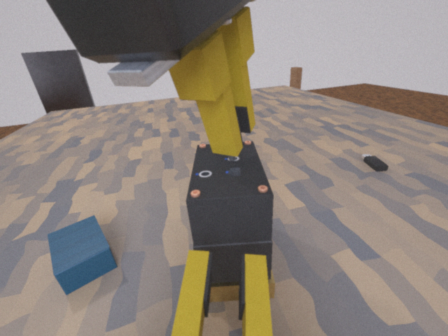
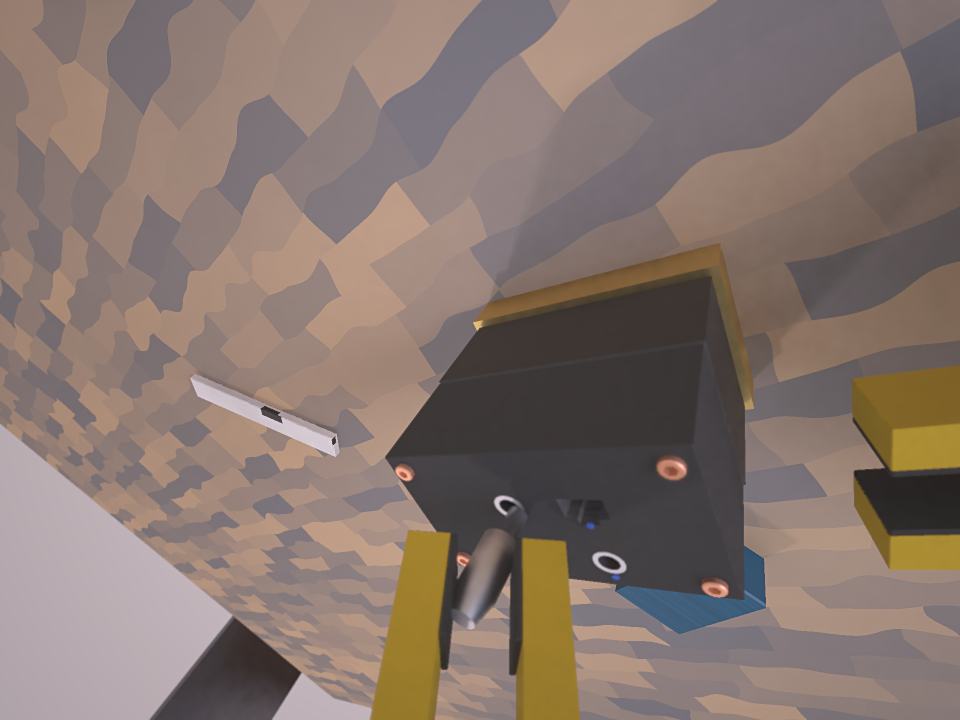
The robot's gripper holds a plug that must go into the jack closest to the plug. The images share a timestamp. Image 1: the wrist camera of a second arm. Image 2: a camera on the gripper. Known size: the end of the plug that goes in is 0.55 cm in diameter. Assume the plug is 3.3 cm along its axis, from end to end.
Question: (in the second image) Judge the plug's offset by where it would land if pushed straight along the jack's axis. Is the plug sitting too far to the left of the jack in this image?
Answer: No
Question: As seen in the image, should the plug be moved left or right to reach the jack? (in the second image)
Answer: Left
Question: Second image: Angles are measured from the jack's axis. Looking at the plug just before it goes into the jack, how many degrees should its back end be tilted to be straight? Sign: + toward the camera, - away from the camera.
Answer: -2°
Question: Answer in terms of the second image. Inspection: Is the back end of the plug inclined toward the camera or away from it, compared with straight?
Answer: The back end is inclined 2° toward the camera.
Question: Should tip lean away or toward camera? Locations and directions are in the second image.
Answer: toward
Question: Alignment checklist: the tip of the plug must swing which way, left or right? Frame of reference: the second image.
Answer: left
